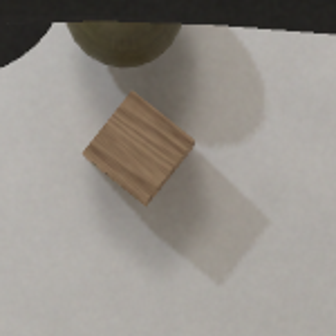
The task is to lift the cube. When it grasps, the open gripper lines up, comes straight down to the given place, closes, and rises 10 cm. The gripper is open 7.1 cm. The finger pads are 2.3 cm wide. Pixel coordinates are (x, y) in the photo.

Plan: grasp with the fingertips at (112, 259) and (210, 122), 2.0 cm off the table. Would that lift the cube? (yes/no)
yes
